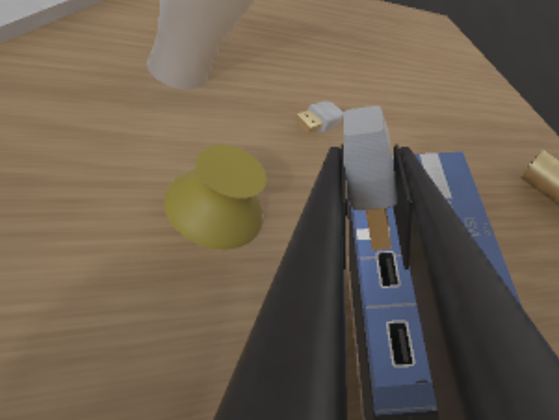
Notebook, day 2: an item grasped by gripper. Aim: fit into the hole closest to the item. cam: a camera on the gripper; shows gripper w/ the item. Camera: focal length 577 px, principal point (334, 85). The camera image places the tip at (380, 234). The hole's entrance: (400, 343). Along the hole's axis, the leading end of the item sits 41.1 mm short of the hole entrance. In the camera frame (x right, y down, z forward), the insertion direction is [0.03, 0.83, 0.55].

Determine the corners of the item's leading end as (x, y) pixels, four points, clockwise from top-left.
(370, 219), (388, 217), (392, 249), (372, 251)
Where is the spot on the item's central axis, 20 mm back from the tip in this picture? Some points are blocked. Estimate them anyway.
(369, 160)
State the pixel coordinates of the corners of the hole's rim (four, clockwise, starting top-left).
(388, 323), (405, 322), (413, 364), (394, 365)
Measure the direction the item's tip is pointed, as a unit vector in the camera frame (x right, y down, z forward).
[0.16, 0.91, 0.37]
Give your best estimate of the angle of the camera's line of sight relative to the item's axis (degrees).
53
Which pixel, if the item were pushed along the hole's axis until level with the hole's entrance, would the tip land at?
(378, 337)
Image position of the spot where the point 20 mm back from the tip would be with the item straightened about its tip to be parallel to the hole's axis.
(381, 169)
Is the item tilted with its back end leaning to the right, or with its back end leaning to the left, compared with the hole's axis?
left
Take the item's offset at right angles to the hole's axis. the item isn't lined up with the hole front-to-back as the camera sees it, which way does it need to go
forward, toward the camera
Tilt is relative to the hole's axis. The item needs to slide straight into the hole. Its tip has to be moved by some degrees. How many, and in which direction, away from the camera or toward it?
10 degrees, away from the camera.
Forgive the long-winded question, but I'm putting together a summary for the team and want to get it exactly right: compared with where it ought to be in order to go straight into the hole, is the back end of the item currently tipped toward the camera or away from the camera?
Away
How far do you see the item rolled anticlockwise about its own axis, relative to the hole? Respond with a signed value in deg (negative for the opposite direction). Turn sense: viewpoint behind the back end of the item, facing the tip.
-3
